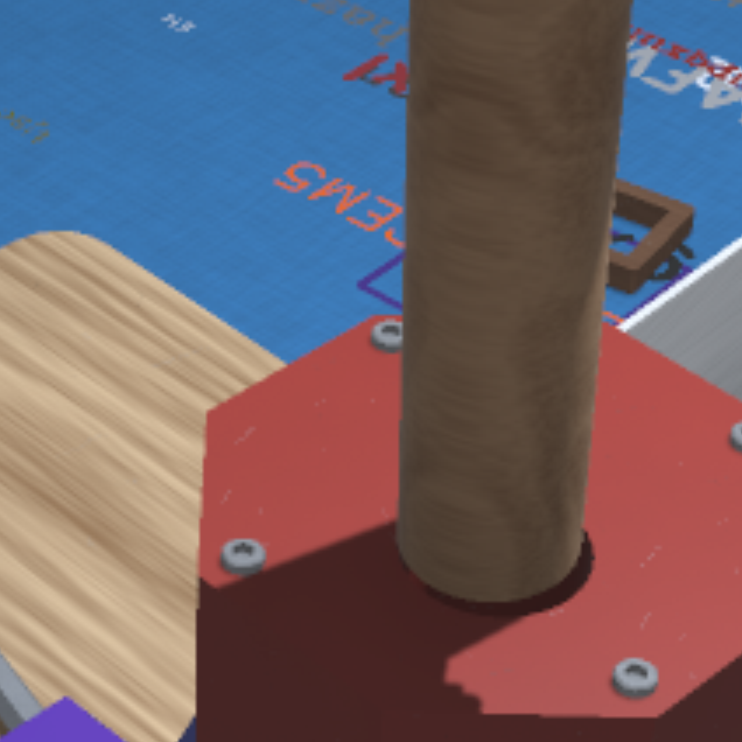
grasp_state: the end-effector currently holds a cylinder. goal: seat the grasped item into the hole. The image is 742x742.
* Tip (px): (489, 536)
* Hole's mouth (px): (495, 550)
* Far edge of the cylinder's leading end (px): (496, 473)
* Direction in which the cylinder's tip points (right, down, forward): [0.01, 0.68, 0.73]
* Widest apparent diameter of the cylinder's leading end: 184 px
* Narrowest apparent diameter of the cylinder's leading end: 128 px
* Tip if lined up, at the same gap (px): (498, 530)
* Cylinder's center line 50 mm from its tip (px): (504, 281)
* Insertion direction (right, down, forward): [-0.03, 0.72, 0.69]
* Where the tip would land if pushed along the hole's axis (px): (487, 555)

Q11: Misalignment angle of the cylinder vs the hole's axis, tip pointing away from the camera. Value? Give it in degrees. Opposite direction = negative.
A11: 3

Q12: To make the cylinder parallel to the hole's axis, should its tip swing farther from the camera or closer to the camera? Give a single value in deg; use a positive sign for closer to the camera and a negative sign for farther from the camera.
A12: 3

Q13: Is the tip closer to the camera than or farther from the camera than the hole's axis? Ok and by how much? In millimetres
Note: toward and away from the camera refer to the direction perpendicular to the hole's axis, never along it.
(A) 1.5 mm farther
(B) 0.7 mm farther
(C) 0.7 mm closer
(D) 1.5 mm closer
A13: D

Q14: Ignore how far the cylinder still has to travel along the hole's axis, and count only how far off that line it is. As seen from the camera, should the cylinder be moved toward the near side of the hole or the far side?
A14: far
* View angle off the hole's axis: 49°
